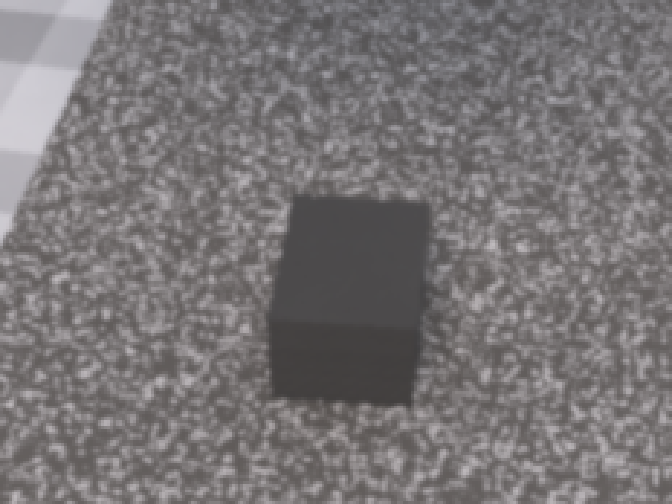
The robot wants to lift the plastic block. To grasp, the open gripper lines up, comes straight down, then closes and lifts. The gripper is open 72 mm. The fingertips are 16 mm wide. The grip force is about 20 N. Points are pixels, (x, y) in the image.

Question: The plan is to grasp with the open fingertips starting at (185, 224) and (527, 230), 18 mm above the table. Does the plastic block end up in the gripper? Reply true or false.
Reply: true
